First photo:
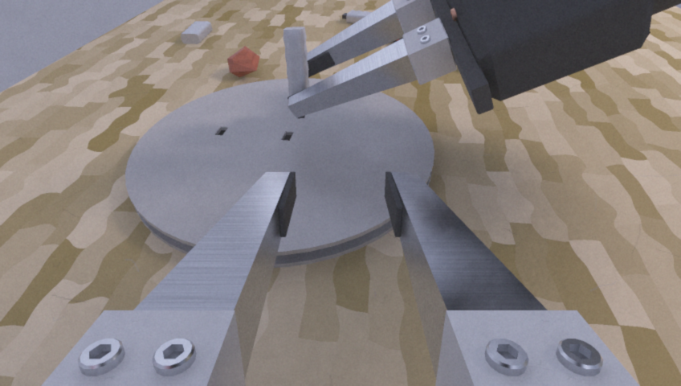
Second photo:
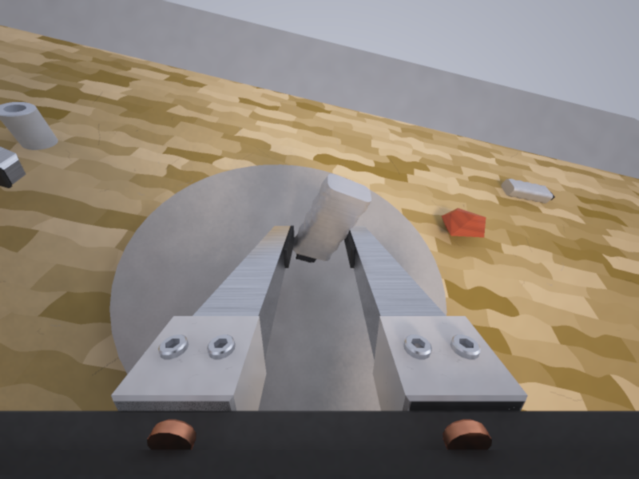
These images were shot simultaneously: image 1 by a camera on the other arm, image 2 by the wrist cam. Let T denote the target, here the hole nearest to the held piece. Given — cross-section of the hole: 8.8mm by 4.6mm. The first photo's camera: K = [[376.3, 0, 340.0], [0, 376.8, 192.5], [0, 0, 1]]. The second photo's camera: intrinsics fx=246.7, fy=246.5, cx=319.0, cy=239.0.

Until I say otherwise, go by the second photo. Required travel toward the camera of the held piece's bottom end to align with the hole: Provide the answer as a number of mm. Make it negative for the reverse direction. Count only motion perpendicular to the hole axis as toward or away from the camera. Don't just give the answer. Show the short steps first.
The second photo: tip at (306, 257), hole at (304, 257)
The first photo: tip at (301, 116), hole at (287, 135)
Let g be the gap along the axis, d the offset away from the second photo's camera, and s the offset to the right in the second photo
s ≈ 1.1 mm
In the second photo it looks 0.0 mm out along the axis: 0.59 g + 0.81 d - 0.01 s = 0.0
In the first photo it looks 9.7 mm out along the axis: 0.85 g + 0.14 d + 0.5 s = 9.7
Solving: g = 12.2 mm, d = -8.9 mm
Answer: -8.9

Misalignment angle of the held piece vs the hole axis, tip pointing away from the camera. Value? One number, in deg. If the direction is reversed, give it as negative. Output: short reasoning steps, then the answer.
Tip at (306, 257)
30 mm back along its center line: (332, 215)
If it were straight, that would be at (316, 212)
The difference has a component of 2.3 px away from the camera
At about 1.77 px/mm, that's 2.3 / 1.77 = 1.3 mm
Its top leans asin(1.3 / 30) = 2° that way, so its tip points toward the camera
Answer: -2

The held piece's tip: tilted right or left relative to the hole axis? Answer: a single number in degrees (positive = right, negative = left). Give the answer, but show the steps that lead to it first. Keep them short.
Tip at (306, 257)
30 mm back along its center line: (332, 215)
If it were straight, that would be at (316, 212)
The difference has a component of 17.1 px right
At about 2.58 px/mm, that's 17.1 / 2.58 = 6.6 mm
Its top leans asin(6.6 / 30) = 13° that way, so its tip points left
Answer: -13
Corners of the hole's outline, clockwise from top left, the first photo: (285, 131), (293, 132), (289, 140), (281, 139)
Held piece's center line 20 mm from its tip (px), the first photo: (298, 78)
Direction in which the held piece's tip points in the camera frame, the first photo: [0.03, 0.89, 0.46]
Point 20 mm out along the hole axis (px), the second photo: (309, 232)
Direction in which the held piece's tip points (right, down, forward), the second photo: [-0.38, 0.61, 0.70]
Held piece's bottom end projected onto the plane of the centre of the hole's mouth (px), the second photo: (303, 271)
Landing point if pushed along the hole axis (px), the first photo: (303, 135)
